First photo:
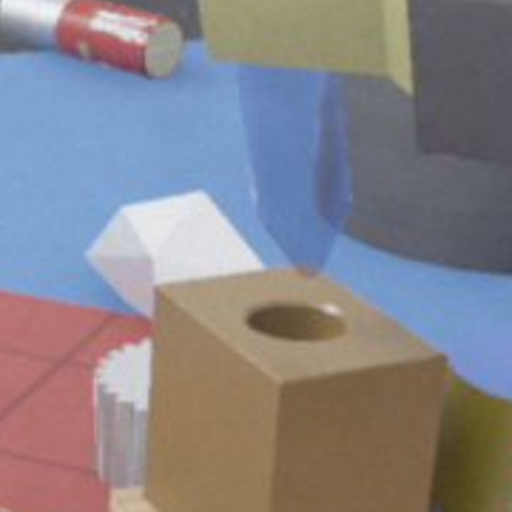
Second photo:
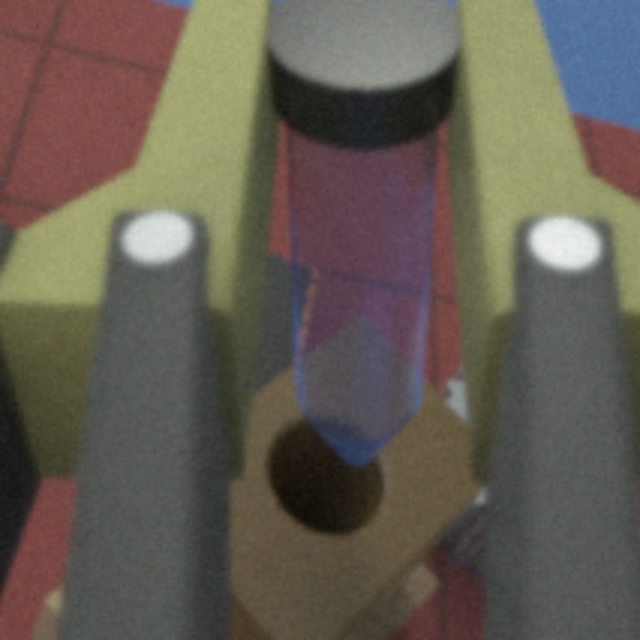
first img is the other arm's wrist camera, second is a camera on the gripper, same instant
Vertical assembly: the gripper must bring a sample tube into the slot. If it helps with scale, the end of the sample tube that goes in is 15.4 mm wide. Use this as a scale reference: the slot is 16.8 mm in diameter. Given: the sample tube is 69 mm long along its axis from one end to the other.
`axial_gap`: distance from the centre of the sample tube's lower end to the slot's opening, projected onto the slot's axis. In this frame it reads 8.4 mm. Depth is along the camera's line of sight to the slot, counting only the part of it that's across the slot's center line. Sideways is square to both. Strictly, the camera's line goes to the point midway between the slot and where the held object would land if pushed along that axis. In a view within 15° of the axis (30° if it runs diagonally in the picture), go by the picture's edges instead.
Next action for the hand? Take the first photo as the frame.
Tilt the sample tube's top 10° right and 17° to the far side, pivoting on its leading end. Shift the sample tube 1.4 mm left and 1.0 mm to the near side. Then slide it straight in.
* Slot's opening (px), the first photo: (297, 320)
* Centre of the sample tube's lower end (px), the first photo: (310, 271)
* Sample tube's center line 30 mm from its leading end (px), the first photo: (292, 118)
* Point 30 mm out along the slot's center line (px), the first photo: (313, 146)
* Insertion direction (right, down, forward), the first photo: [0.00, 0.89, 0.46]
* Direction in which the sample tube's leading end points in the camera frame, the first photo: [0.22, 0.73, 0.65]
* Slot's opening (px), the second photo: (329, 473)
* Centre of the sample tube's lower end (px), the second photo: (358, 453)
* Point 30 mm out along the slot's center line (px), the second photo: (406, 357)
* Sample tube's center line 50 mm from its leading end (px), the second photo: (361, 175)
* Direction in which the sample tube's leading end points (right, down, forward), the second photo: [0.00, 0.78, 0.62]
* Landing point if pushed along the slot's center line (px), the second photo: (338, 482)
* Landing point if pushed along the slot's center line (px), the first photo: (306, 318)
